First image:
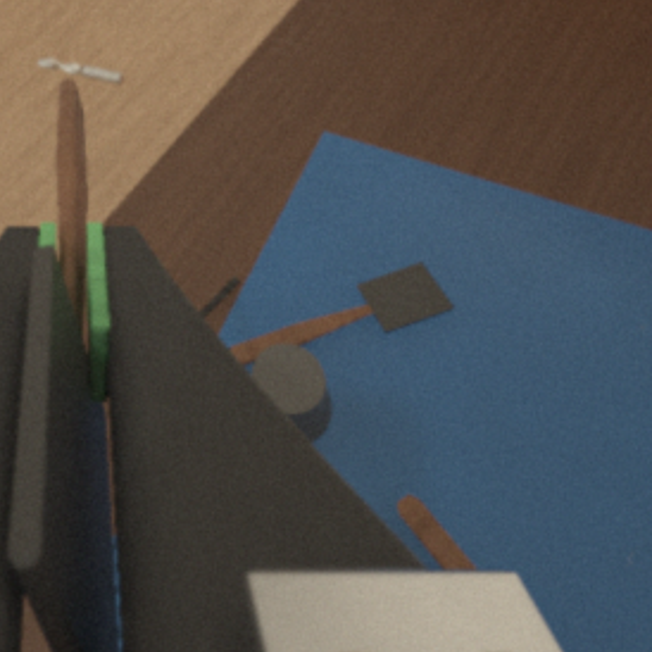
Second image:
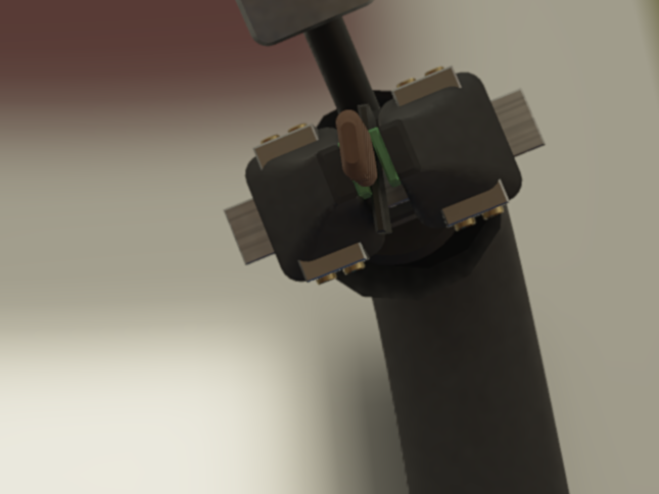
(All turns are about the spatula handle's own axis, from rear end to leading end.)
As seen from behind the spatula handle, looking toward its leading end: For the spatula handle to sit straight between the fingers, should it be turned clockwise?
yes

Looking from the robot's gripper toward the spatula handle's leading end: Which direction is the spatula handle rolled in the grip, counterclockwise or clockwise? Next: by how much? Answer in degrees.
counterclockwise, 14°

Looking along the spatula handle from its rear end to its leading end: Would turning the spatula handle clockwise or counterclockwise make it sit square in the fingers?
clockwise

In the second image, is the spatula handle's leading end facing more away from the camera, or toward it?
toward

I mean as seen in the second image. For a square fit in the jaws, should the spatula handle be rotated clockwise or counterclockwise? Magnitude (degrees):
counterclockwise, 14°
